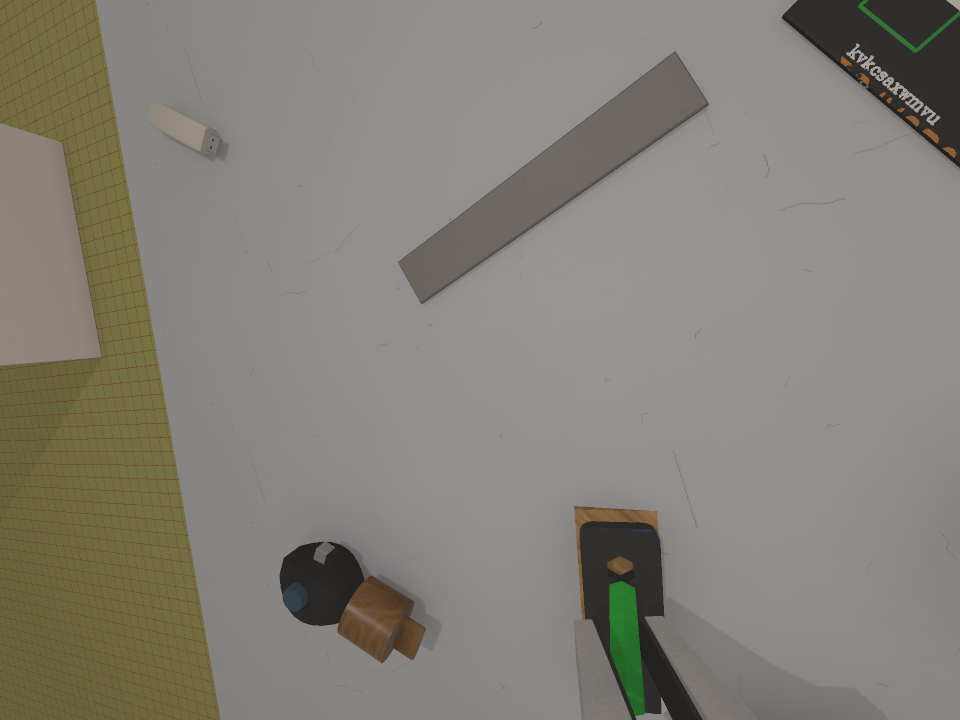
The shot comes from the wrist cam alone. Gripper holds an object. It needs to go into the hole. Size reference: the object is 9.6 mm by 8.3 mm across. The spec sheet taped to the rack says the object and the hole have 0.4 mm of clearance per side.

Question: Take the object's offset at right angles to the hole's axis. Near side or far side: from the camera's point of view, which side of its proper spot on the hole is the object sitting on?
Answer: Far side
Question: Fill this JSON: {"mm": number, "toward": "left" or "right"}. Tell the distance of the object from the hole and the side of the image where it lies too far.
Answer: {"mm": 0.9, "toward": "left"}
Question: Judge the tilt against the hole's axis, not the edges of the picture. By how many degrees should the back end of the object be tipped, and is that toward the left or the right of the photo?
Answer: 7°, toward the right.
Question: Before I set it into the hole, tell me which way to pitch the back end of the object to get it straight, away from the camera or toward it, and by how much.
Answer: Toward the camera by 10°
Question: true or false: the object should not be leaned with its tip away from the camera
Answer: false
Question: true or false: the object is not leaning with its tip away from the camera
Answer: true
